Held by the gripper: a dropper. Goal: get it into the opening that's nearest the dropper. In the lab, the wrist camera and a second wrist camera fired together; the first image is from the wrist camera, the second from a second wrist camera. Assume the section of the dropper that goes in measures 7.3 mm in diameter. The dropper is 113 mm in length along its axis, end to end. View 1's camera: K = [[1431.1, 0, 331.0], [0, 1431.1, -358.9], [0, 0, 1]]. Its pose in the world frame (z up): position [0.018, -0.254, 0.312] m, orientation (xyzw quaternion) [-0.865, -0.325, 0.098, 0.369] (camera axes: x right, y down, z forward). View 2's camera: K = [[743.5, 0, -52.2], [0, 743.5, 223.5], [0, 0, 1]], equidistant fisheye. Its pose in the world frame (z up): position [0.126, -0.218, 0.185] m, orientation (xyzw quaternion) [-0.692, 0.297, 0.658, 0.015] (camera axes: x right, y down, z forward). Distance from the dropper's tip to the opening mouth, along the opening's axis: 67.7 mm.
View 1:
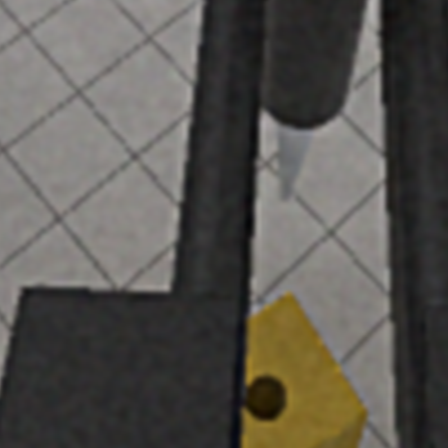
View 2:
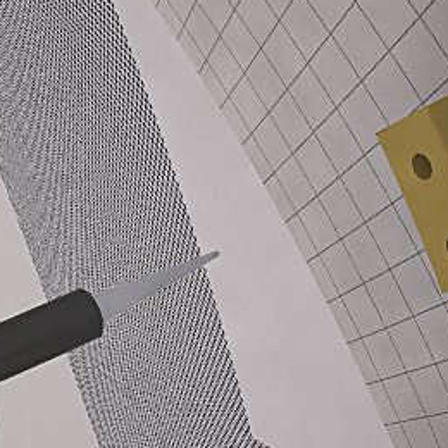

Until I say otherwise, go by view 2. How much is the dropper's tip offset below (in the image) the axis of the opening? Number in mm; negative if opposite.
-4

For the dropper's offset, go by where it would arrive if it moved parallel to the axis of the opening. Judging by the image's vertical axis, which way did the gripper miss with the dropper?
Up

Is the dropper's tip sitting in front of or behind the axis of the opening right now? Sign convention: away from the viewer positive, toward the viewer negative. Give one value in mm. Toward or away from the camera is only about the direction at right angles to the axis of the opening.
+5

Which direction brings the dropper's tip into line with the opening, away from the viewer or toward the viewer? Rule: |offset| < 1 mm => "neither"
Toward

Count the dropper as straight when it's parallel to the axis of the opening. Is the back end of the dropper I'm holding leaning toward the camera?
Yes.

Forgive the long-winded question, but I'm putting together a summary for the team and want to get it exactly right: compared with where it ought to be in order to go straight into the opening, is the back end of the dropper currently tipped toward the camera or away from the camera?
Toward

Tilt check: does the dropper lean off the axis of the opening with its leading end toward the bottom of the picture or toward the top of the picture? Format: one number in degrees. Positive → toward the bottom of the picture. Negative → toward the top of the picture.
0

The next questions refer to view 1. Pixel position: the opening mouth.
[265, 398]

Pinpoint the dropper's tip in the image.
[284, 197]

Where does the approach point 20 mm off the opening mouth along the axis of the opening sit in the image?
[270, 358]

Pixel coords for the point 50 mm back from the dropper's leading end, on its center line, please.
[310, 31]

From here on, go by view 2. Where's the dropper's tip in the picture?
[218, 253]

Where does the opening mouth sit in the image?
[421, 166]

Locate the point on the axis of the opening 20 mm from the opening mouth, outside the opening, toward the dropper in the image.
[374, 192]

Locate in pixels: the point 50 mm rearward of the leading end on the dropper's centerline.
[34, 337]

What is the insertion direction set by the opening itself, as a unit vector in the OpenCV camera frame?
[0.92, -0.37, 0.13]

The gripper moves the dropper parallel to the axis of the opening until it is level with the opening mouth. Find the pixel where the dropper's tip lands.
[404, 159]

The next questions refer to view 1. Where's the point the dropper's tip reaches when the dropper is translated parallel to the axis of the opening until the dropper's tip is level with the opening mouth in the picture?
[266, 357]
